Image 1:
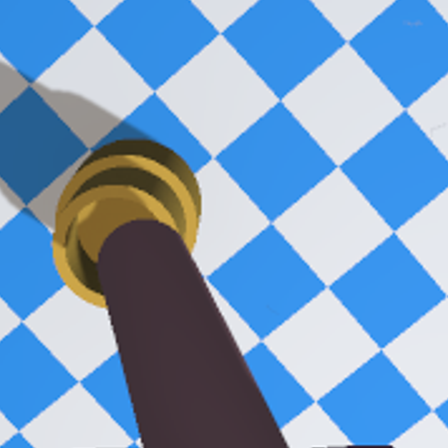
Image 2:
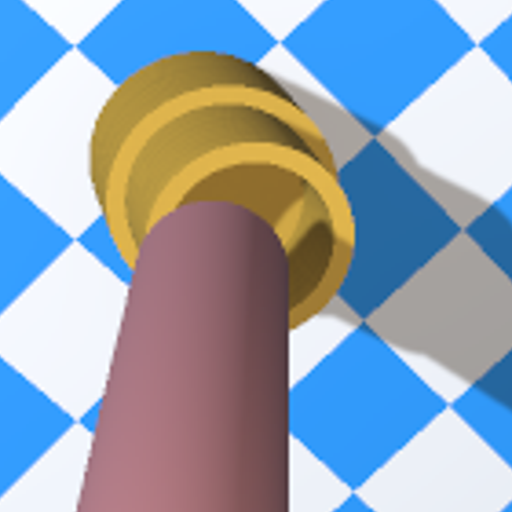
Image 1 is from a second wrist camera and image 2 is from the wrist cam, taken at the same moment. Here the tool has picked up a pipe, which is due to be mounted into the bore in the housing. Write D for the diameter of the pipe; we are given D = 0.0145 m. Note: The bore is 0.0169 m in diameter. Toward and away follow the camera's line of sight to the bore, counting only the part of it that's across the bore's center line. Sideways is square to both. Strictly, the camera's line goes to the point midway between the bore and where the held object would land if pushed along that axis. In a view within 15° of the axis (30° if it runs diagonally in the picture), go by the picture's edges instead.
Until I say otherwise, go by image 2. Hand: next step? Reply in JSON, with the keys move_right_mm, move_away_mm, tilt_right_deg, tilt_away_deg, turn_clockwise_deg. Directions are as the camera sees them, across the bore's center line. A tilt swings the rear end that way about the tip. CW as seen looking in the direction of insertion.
{"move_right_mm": 4.6, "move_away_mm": 2.4, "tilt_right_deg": 9, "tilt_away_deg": 6, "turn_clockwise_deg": 0}
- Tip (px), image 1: [143, 263]
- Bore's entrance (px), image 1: [116, 248]
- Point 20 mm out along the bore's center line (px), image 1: [102, 280]
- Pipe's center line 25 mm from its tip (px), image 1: [162, 314]
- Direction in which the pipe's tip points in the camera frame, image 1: [0.00, -0.29, 0.96]
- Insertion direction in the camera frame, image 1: [0.19, -0.26, 0.95]
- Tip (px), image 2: [212, 273]
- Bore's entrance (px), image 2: [250, 243]
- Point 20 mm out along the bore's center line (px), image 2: [289, 309]
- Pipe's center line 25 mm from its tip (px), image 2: [201, 361]
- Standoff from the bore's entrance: 8.9 mm
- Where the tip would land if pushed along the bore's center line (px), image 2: [197, 245]
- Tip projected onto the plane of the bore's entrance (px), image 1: [148, 249]
